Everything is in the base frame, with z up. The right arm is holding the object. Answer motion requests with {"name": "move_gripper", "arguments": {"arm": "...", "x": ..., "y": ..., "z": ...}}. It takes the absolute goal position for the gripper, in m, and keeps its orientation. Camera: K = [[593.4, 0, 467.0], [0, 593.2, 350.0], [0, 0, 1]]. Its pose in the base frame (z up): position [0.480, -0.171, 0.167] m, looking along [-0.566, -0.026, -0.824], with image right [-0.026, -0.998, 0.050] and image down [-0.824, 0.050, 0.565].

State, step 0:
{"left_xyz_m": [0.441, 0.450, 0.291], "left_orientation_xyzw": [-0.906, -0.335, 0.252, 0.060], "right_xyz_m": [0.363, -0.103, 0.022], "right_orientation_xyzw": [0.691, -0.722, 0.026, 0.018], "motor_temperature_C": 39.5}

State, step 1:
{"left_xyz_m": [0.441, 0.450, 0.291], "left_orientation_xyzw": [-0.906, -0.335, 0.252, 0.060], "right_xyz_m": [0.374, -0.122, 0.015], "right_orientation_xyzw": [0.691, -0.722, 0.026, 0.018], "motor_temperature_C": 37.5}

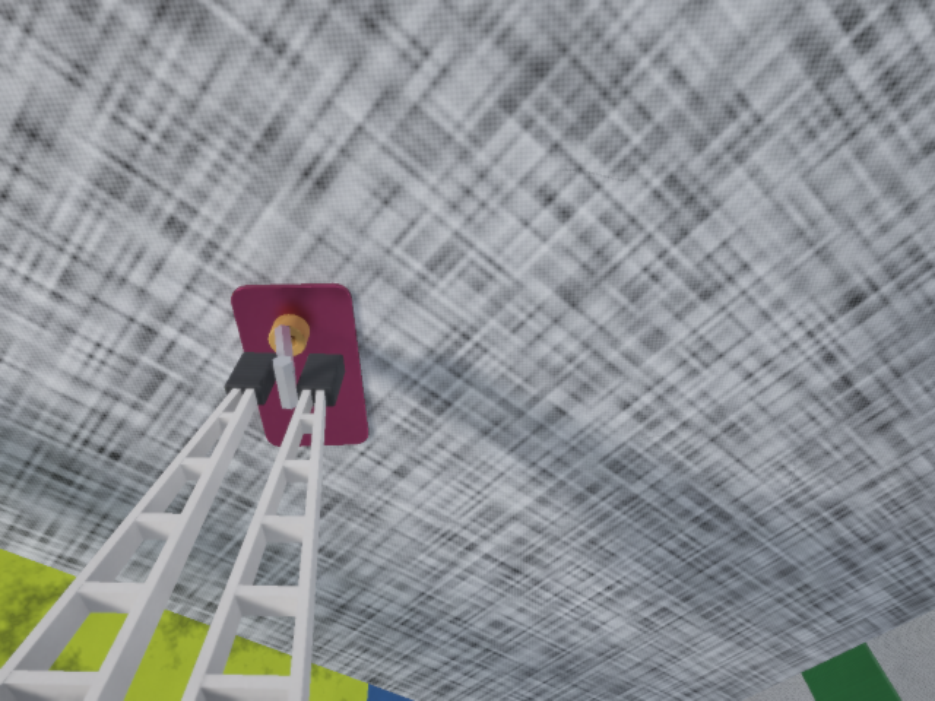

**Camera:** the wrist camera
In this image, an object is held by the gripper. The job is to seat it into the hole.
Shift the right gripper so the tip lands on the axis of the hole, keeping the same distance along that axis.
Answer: {"name": "move_gripper", "arguments": {"arm": "right", "x": 0.369, "y": -0.122, "z": 0.015}}
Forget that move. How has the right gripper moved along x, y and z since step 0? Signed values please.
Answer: [0.011, -0.019, -0.007]
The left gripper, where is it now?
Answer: [0.441, 0.450, 0.291]
